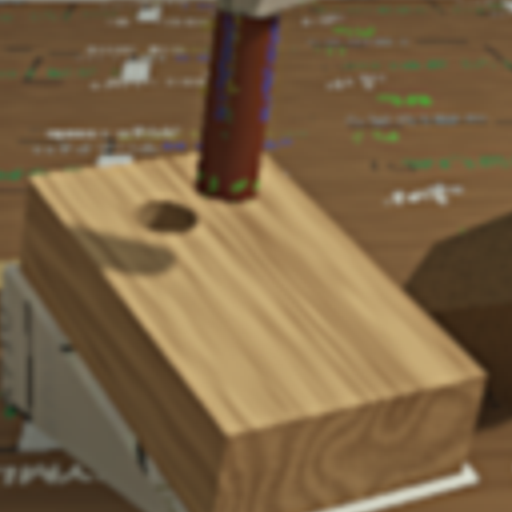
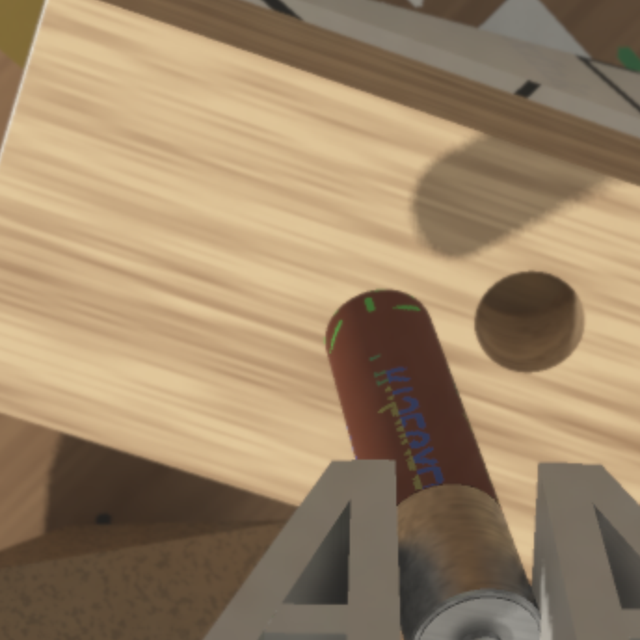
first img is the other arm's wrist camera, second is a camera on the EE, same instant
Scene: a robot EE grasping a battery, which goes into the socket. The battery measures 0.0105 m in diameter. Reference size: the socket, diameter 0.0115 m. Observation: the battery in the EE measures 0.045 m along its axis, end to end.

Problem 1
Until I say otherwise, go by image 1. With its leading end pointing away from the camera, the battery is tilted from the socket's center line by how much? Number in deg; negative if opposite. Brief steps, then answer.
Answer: If it were straight, the battery would be seen about 61° from end-on
It's seen about 74° from end-on
Its back end leans 74 - 61 = 13° away from the camera, so its leading end points toward the camera
Final answer: -13
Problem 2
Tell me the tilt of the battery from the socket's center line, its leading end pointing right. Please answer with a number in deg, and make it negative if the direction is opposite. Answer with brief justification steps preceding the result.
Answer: Leading end at x=225, y=194
30 mm back along its center line: x=247, y=14
If it were straight, that would be at x=252, y=27
The difference has a component of 6.5 px left
At about 6.33 px/mm, that's 6.5 / 6.33 = 1.0 mm
Its back end leans asin(1.0 / 30) = 2° that way, so its leading end points right
Final answer: 2
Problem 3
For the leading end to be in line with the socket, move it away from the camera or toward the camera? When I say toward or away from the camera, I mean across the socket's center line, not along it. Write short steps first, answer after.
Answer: Image 1: leading end at x=225, y=194, socket at x=166, y=216
Image 2: leading end at x=378, y=333, socket at x=529, y=322
Let g be the gap along the axis, d the offset away from image 1's camera, and s the offset to the right in image 1
s ≈ 9.2 mm
In image 1 it looks 4.9 mm out along the axis: 0.86 g + 0.5 d - 0.01 s = 4.9
In image 2 it looks -1.7 mm out along the axis: 0.41 g + 0.82 d + 0.41 s = -1.7
Solving: g = 13.7 mm, d = -13.5 mm
Final answer: Away
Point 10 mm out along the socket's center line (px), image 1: x=173, y=166
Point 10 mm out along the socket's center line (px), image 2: x=537, y=362
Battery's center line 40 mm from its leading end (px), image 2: x=467, y=611
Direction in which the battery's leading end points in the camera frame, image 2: [-0.16, -0.49, 0.86]
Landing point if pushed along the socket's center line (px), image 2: x=378, y=280
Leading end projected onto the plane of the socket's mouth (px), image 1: x=213, y=266
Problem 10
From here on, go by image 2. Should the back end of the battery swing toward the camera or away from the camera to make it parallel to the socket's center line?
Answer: Toward
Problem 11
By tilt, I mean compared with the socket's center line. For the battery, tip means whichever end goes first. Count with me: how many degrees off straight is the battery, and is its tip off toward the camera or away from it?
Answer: 10 degrees, toward the camera.
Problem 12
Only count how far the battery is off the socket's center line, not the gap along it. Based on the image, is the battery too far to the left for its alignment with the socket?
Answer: Yes
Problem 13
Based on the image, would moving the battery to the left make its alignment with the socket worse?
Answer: Yes
